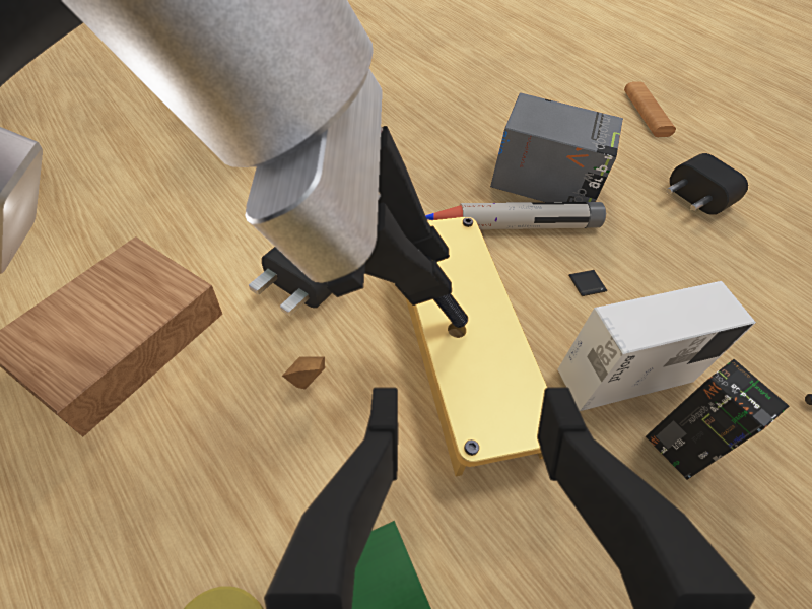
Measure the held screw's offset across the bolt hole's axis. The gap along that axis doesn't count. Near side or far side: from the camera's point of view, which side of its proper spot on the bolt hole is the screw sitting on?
Far side

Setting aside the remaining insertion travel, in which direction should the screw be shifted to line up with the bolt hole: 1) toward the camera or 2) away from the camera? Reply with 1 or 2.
1

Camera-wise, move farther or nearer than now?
Nearer

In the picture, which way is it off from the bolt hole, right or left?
right

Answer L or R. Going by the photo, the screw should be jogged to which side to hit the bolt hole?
L

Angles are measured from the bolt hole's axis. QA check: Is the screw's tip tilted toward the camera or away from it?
The tip is tilted 9° away from the camera.

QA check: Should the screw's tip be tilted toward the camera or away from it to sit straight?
The tip should be tilted 9° toward the camera.

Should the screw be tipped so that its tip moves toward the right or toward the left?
Its tip should move toward the left.

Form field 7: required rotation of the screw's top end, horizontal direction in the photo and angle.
Right, 31°

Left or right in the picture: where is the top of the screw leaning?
Left
